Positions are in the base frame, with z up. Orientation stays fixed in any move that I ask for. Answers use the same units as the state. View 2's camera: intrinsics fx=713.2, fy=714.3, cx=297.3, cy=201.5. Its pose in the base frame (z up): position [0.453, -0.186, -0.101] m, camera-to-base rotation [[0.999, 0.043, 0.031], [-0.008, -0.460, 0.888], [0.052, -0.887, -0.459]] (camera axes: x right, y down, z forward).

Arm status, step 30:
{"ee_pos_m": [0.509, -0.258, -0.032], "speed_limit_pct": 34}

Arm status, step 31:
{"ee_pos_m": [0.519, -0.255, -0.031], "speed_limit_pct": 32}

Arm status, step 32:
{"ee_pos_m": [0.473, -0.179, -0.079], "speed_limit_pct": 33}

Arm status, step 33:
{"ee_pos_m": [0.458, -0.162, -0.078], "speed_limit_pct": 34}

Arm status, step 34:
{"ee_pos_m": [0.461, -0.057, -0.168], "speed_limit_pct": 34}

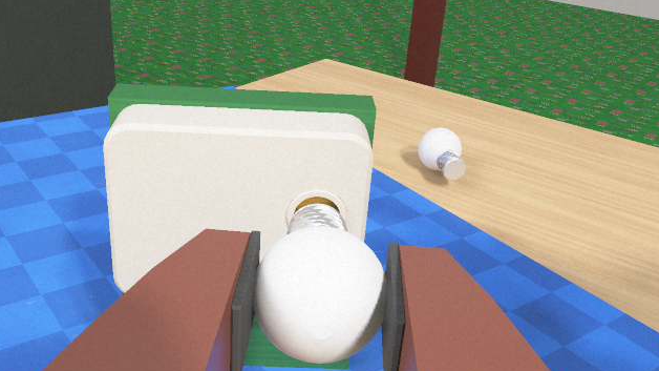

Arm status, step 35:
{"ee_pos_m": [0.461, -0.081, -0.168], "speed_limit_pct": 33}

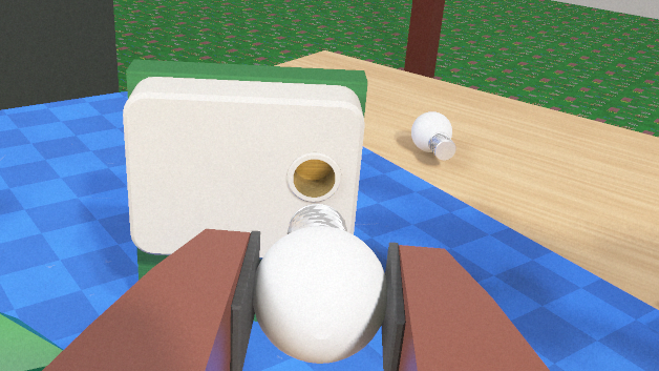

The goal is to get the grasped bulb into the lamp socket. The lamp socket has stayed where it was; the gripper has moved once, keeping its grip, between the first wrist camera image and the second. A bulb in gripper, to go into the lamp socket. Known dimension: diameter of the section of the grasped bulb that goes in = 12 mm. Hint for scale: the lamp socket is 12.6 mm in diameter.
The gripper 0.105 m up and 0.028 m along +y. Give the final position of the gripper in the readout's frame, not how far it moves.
[0.461, -0.053, -0.063]
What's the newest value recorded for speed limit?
33%
